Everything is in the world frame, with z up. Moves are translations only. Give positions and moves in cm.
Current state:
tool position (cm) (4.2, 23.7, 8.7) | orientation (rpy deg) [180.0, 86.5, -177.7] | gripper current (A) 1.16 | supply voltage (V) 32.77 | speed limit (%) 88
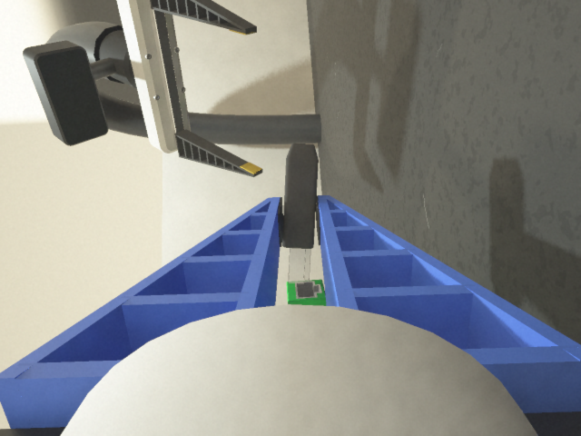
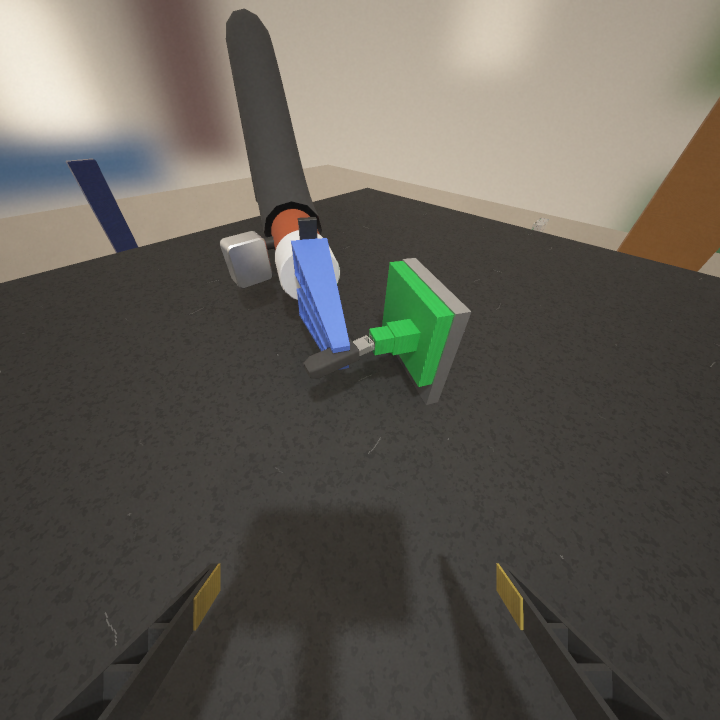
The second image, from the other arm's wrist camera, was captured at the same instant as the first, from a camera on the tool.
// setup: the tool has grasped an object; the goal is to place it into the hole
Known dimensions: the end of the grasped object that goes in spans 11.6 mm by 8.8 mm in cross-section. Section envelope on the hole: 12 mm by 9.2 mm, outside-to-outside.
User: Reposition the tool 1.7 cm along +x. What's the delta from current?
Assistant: (1.7, 0.0, 0.0)
